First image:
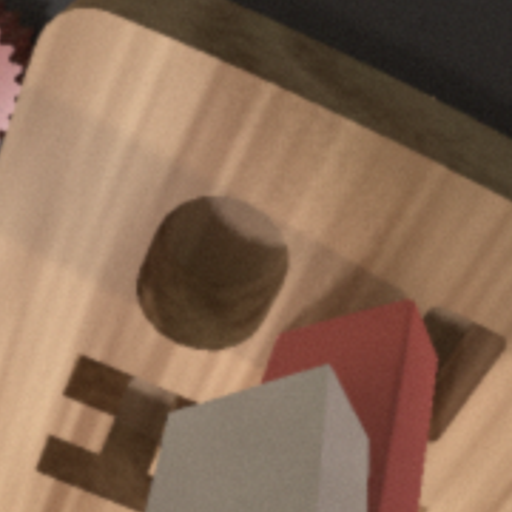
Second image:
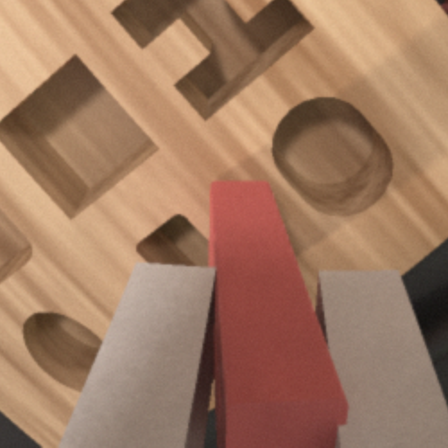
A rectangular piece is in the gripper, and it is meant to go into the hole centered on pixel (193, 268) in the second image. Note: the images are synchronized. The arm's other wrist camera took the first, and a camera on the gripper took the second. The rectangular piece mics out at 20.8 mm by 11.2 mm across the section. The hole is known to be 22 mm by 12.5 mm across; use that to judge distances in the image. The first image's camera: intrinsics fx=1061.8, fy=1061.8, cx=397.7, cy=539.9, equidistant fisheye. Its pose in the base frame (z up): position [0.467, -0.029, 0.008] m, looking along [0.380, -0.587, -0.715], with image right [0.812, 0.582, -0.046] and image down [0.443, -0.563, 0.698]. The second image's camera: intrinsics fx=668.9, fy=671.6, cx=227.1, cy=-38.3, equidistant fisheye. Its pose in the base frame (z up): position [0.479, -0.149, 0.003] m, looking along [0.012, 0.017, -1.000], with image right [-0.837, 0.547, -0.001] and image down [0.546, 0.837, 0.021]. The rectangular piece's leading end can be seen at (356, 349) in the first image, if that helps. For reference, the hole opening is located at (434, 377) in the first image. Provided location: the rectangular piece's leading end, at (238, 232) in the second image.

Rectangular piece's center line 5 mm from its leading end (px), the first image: (351, 368)
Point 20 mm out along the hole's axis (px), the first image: (431, 467)
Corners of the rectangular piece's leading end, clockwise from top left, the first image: (273, 335), (413, 297), (439, 364), (304, 397)
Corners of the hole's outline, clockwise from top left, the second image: (132, 247), (179, 210), (255, 287), (207, 321)
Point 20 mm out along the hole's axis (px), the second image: (188, 321)
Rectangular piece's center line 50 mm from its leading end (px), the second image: (264, 380)
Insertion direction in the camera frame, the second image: [0.00, -0.02, 1.00]
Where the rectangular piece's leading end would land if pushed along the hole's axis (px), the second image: (238, 230)
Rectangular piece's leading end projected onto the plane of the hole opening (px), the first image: (356, 346)

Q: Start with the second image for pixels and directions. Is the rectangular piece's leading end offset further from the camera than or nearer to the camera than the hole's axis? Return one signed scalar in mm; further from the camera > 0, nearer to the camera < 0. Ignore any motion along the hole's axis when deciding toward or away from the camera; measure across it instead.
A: -8.7

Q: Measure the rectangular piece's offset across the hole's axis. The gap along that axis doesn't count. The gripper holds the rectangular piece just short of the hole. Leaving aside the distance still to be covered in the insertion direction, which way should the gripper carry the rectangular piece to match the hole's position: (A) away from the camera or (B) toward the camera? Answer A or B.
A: A

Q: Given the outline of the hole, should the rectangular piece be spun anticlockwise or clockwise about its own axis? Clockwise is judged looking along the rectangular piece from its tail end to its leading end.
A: Anticlockwise

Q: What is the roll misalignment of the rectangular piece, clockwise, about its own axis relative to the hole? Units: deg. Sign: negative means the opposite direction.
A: 42

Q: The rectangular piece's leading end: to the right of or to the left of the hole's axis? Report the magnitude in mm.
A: Right, 8.3 mm

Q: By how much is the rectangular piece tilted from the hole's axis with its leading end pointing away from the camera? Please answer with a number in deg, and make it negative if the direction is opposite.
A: 2

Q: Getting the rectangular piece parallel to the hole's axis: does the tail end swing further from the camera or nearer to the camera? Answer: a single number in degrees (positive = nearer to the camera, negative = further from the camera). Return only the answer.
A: -2

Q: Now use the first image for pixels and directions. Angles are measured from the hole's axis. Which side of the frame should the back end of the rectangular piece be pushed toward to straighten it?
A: Right

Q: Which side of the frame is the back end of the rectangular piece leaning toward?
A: Left
